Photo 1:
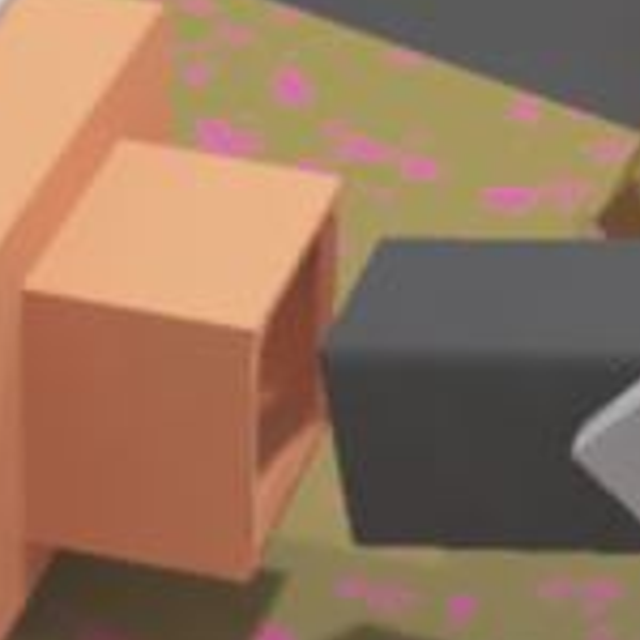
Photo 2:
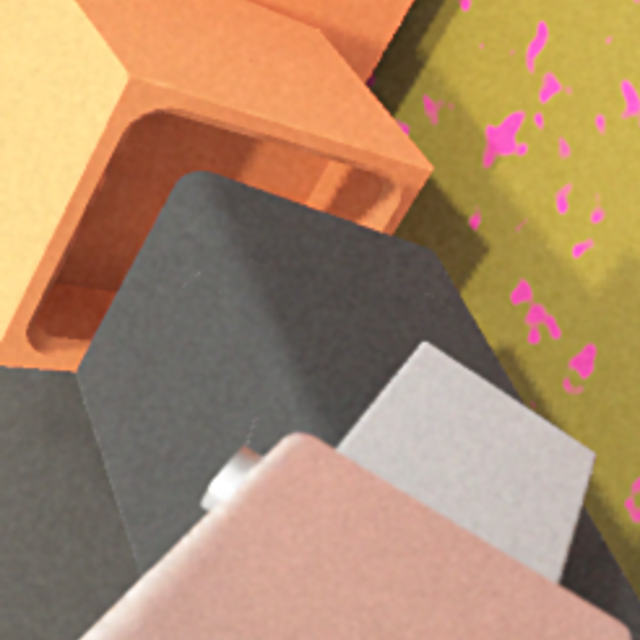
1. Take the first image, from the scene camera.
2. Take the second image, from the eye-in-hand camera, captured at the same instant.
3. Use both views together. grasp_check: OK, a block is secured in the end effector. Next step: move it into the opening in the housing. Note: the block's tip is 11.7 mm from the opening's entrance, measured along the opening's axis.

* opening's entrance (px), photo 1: (295, 377)
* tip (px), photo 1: (367, 390)
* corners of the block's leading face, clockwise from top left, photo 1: (381, 234), (414, 425), (352, 550), (316, 352)
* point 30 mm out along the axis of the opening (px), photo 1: (479, 411)
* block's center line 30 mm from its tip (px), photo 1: (550, 393)
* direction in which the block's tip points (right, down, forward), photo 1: [-0.97, -0.01, 0.23]
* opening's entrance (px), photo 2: (227, 260)
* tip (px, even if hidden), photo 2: (266, 314)
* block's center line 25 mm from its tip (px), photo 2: (321, 434)
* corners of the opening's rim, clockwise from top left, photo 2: (149, 114), (397, 186), (285, 369), (34, 344)
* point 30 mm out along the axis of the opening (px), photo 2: (329, 402)
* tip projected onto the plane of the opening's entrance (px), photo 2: (227, 260)
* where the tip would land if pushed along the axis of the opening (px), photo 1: (295, 377)
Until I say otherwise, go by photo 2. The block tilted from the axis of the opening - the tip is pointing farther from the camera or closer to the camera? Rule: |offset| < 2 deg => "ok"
farther
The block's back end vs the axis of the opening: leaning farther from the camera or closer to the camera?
closer
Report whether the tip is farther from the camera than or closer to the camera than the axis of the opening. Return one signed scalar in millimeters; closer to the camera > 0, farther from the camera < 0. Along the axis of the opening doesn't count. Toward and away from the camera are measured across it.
0.0
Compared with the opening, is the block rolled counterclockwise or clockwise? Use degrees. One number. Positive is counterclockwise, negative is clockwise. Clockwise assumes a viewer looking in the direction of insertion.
0
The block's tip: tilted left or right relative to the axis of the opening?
right
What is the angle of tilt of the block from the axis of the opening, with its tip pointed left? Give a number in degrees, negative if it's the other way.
-7
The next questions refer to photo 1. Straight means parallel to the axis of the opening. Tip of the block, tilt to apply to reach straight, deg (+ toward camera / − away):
7°
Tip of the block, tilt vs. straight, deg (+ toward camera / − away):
-7°
